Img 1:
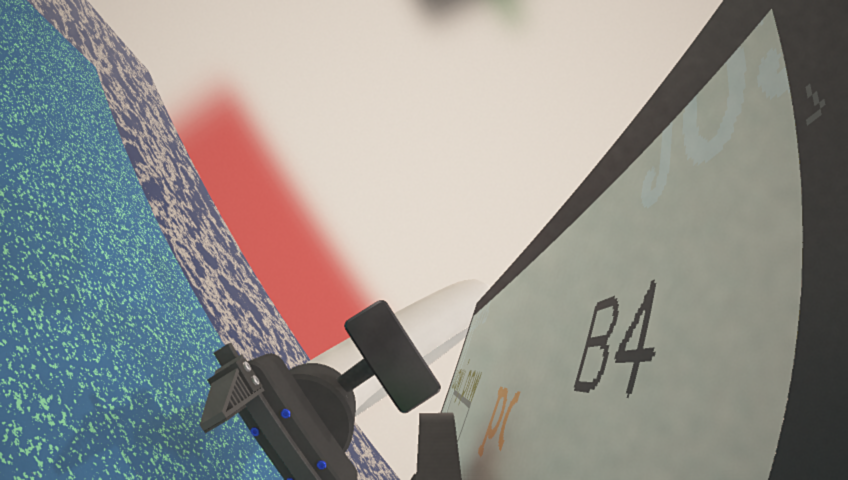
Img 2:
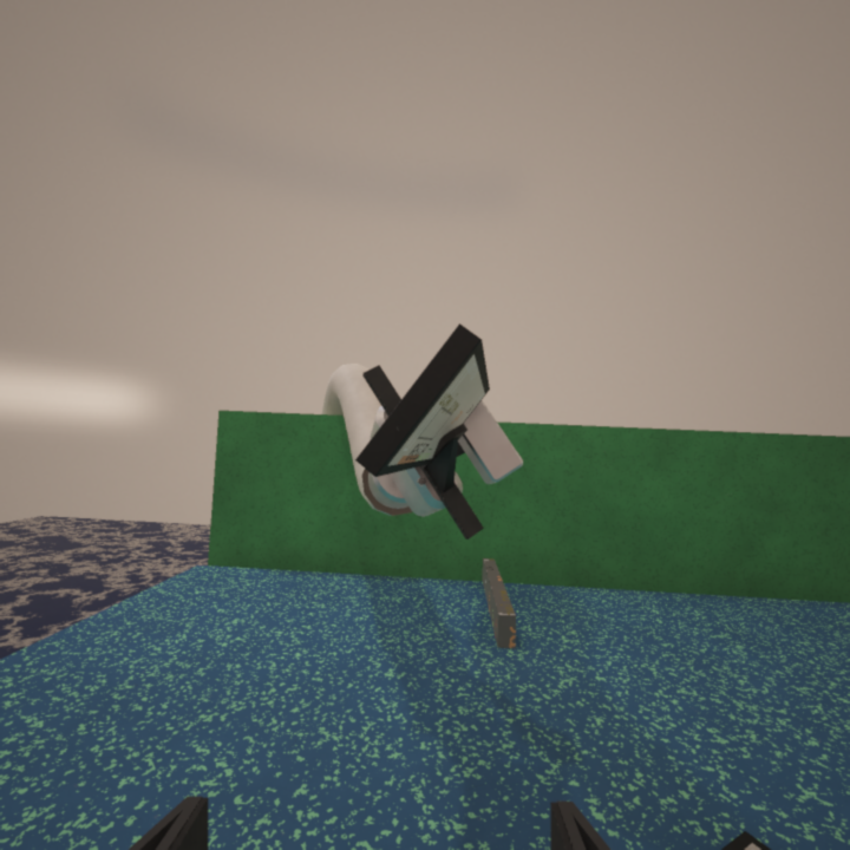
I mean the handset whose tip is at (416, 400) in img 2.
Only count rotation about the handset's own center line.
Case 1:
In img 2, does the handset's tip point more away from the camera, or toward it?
toward
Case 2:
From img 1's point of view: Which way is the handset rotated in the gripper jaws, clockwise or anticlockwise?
clockwise
